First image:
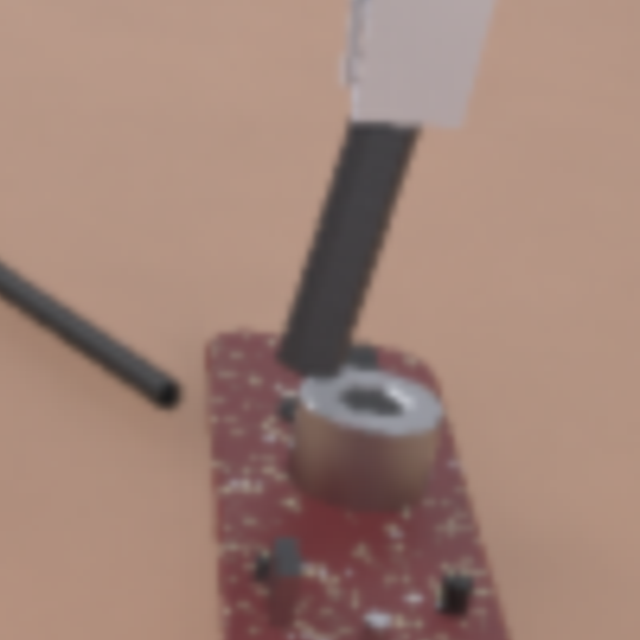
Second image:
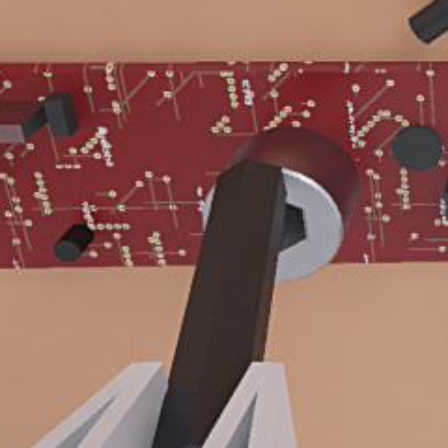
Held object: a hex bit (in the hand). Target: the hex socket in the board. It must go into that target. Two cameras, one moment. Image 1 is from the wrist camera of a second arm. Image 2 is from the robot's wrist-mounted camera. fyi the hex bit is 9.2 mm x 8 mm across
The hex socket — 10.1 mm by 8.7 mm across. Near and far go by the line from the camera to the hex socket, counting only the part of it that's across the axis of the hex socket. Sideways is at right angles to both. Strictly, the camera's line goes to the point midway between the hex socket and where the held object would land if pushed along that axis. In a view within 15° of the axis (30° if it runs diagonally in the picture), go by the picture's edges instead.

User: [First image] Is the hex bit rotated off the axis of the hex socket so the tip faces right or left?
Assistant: Left
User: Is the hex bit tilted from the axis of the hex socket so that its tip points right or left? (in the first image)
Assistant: Left
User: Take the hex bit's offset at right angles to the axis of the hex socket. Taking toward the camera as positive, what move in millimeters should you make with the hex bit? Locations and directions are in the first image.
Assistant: -2 mm
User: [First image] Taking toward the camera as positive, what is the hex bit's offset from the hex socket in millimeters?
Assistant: 2 mm
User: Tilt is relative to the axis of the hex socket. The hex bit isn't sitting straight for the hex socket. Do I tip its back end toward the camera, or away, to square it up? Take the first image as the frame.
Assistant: Toward
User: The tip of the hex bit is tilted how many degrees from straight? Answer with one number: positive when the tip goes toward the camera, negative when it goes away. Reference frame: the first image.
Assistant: +11°
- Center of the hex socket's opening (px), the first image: (372, 398)
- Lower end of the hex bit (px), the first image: (306, 371)
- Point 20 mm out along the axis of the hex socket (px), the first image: (401, 256)
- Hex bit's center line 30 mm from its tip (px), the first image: (378, 146)
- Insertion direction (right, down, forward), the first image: [-0.13, 0.82, 0.55]
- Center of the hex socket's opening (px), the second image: (271, 227)
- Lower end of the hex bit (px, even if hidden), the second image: (253, 181)
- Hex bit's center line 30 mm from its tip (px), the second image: (219, 362)
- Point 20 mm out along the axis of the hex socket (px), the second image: (221, 323)
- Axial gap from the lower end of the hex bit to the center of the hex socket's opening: 0.003 m
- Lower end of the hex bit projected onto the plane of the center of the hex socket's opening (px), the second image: (260, 170)
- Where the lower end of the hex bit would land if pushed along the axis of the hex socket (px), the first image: (302, 391)
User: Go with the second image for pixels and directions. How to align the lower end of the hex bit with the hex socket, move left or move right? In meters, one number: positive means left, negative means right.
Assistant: -0.005
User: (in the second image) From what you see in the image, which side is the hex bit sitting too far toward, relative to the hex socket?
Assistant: The left
